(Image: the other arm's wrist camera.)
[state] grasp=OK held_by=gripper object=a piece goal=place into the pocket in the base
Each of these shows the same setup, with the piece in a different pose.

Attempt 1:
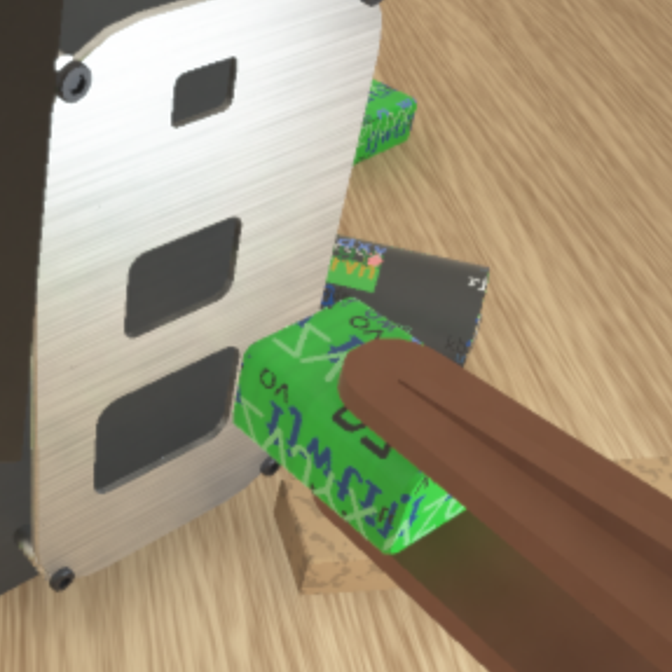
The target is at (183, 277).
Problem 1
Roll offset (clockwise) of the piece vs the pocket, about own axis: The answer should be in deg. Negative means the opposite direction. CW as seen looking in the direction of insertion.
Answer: 0

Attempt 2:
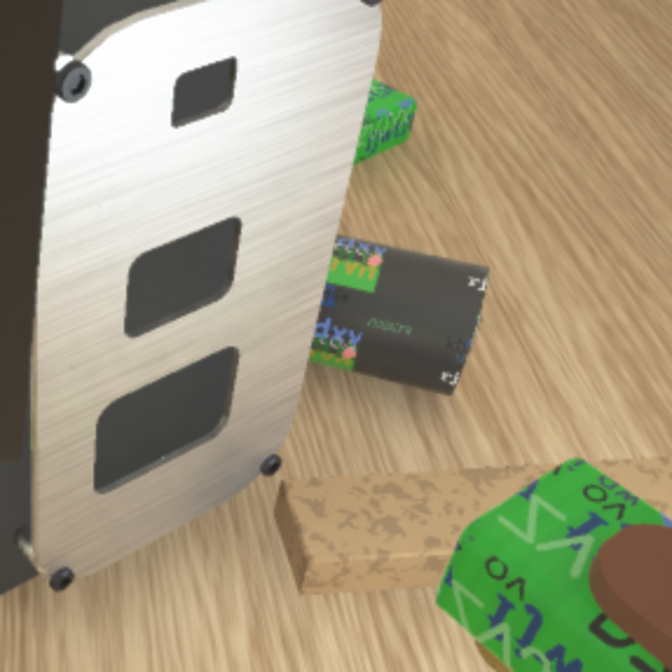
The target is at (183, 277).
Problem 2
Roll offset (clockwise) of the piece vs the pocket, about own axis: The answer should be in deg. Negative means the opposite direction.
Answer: 0
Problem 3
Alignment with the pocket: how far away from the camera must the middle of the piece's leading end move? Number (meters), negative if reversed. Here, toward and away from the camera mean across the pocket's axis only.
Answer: 0.0001

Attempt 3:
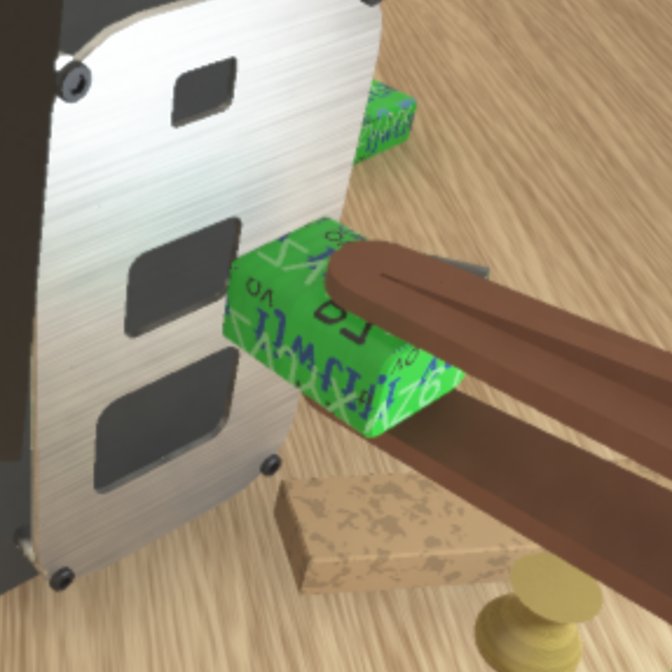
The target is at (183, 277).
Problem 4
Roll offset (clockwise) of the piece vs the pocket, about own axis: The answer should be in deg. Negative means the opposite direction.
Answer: 0
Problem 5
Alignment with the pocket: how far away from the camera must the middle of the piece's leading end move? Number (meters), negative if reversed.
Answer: -0.0085

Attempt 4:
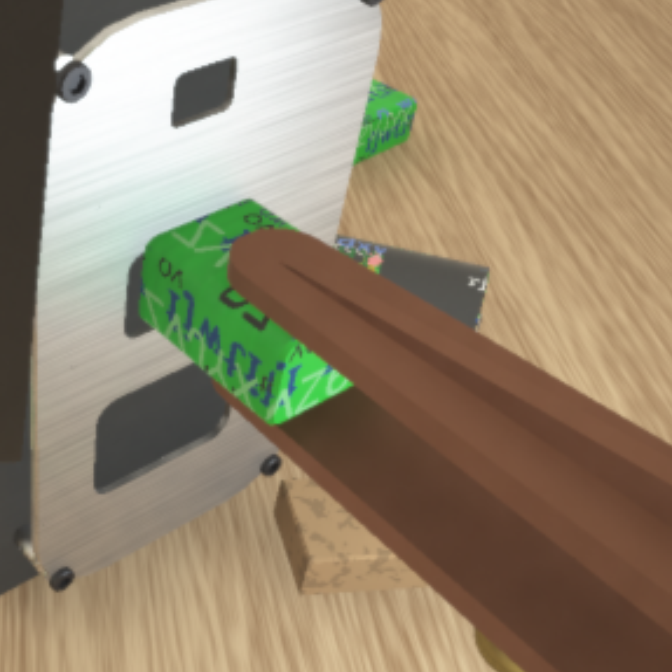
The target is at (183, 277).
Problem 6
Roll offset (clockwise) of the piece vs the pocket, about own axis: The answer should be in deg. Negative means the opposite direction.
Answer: 0
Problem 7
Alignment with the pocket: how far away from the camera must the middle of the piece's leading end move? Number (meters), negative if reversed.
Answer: 0.0019

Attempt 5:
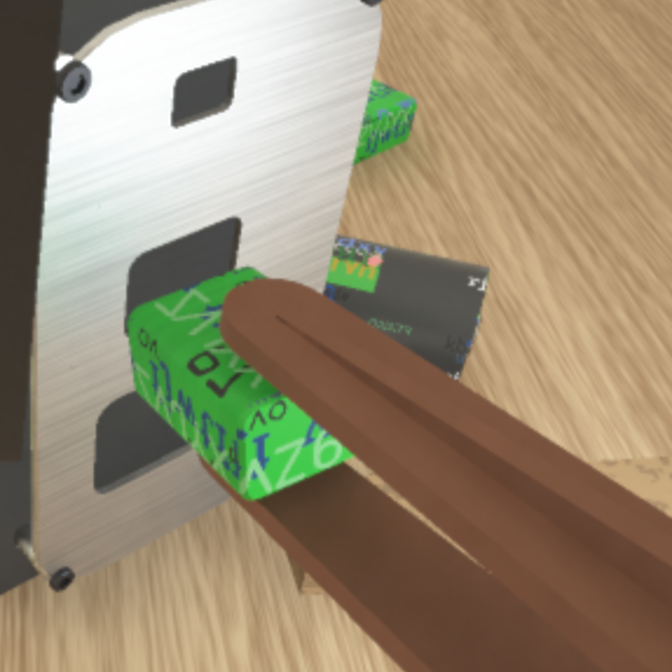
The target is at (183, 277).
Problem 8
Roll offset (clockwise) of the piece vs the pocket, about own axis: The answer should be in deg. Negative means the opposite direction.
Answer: -4
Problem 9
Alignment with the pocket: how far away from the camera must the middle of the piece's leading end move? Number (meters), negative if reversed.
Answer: 0.0046

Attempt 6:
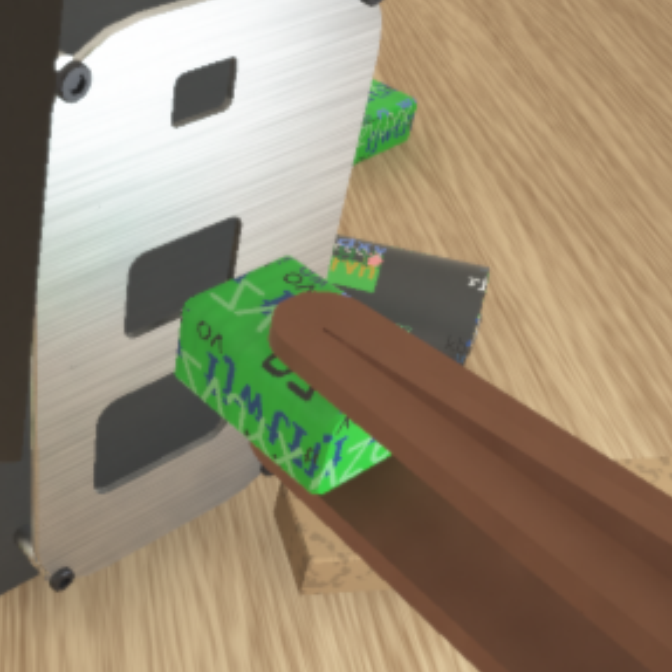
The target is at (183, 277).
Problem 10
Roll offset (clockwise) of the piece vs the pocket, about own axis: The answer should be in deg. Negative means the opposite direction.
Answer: 0
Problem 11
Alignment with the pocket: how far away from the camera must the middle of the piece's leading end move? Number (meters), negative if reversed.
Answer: 0.0000

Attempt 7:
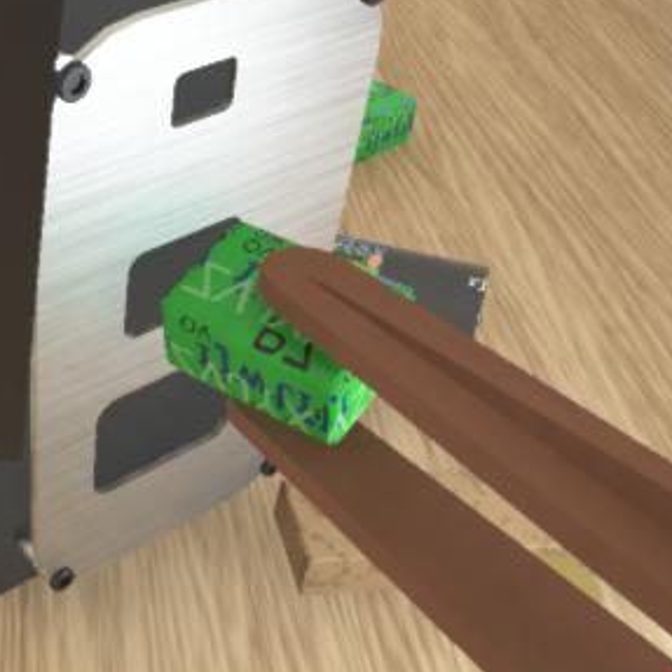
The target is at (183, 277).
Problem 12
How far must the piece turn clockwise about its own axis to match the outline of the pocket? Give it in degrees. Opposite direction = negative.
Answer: 13
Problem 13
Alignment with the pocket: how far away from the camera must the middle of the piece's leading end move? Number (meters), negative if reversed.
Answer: -0.0028
